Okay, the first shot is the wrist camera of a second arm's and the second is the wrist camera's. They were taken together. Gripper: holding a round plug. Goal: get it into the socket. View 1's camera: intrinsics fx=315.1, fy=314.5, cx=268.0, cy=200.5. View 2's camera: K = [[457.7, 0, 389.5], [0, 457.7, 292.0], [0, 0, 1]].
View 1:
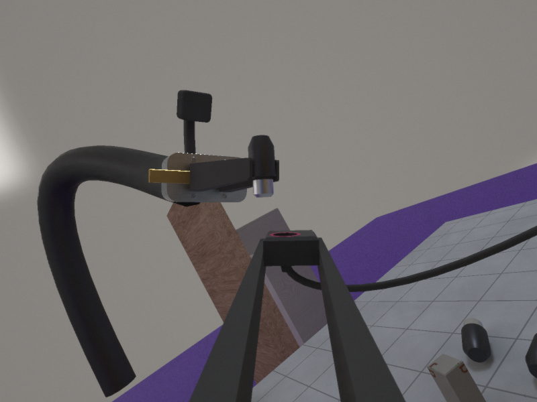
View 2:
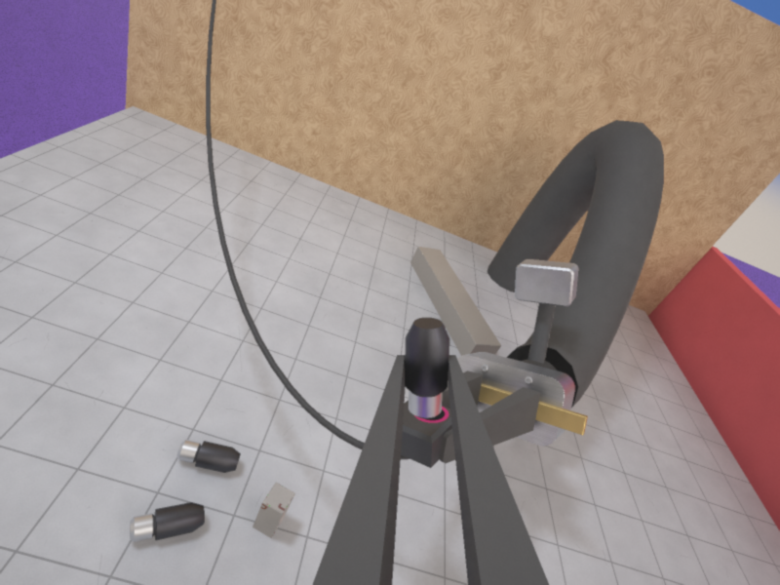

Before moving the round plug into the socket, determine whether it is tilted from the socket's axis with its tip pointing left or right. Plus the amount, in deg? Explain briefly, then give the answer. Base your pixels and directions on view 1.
Tip at (263, 197)
30 mm back along its center line: (261, 154)
If it were straight, that would be at (262, 153)
The difference has a component of 1.0 px left
At about 1.44 px/mm, that's 1.0 / 1.44 = 0.7 mm
Its tail end leans asin(0.7 / 30) = 1° that way, so its tip points right
Answer: right, 1 degree

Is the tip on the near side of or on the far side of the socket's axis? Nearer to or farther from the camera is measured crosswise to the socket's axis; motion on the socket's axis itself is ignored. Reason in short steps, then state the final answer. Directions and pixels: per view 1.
View 1: tip at (263, 197), socket at (285, 234)
View 2: tip at (424, 412), socket at (431, 413)
Let g be the gap along the axis, d the offset away from view 1's camera, and s the offset to the right in view 1
s ≈ -13.0 mm
In view 1 it looks 26.0 mm out along the axis: 0.99 g + 0.14 d = 26.0
In view 2 it looks 0.2 mm out along the axis: 0.86 g - 0.47 d + 0.23 s = 0.2
Solving: g = 21.6 mm, d = 32.8 mm
Answer: far side

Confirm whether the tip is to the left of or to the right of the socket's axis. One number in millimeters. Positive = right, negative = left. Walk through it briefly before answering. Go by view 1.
Tip at (263, 197), socket at (285, 234)
Gap along the axis ≈ 21.7 mm
Pushed straight in, it lands at (264, 228)
Its miss has a component of 20.2 px left
Scale that way ≈ 1.55 px/mm
Offset = 20.2 / 1.55 = 13.0 mm
Answer: -13.0

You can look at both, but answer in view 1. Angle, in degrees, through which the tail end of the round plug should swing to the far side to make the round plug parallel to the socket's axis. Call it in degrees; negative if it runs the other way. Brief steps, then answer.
If it were straight, the round plug would be seen about 89° from end-on
It's seen about 92° from end-on
Its tail end leans 92 - 89 = 3° to the far side, so its tip points to the near side
Answer: -3
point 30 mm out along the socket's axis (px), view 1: (283, 183)
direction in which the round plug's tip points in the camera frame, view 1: [0.05, 1.00, -0.02]
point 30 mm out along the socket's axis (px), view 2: (433, 360)
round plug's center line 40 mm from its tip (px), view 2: (427, 327)
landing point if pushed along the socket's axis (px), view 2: (423, 454)
